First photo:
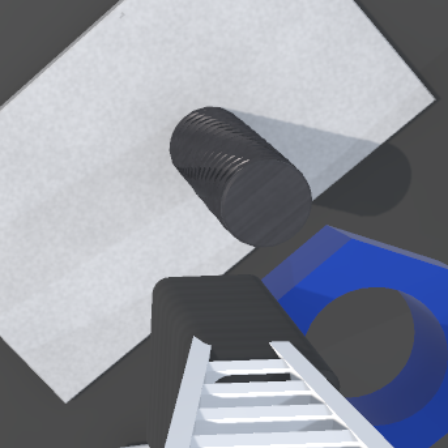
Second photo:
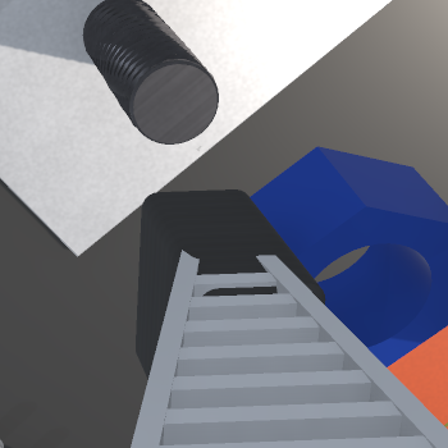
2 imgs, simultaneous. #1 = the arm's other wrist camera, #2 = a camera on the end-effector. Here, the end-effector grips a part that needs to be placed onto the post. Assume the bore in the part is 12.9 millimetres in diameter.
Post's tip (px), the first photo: [267, 204]
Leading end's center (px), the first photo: [346, 333]
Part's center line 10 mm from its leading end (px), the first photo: [373, 356]
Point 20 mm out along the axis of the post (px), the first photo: [317, 256]
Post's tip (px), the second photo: [175, 104]
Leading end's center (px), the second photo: [317, 233]
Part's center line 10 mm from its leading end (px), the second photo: [364, 297]
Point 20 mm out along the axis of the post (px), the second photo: [221, 165]
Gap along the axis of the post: 40.1 mm
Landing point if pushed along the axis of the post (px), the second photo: [203, 95]
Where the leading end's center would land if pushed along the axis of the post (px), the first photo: [238, 213]
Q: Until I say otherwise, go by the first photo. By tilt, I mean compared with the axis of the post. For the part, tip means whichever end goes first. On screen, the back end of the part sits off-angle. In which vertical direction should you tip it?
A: Down
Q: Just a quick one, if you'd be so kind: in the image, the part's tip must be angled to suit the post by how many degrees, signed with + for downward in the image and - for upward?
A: -11°
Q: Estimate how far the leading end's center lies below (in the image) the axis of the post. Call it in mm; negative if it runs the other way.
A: +1.1
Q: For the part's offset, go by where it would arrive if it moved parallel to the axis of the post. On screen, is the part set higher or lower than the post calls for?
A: lower
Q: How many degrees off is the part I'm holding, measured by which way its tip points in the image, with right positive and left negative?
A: 6°
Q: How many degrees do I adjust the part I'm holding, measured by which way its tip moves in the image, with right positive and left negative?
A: -6°
